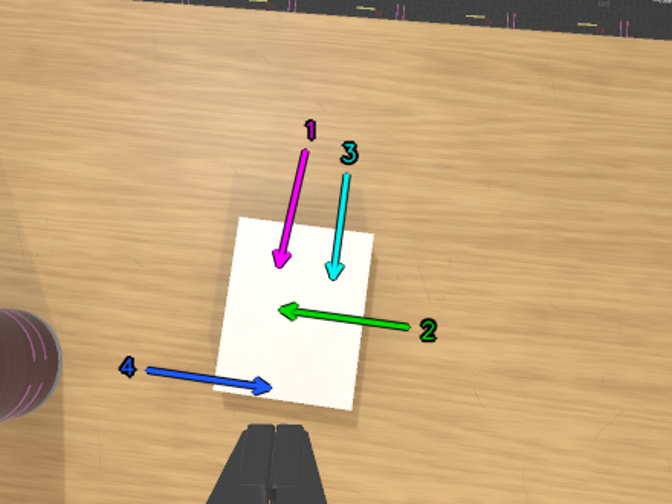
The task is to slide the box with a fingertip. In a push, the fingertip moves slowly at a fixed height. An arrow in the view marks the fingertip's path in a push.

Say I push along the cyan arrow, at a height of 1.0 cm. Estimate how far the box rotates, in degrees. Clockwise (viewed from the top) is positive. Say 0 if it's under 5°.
9
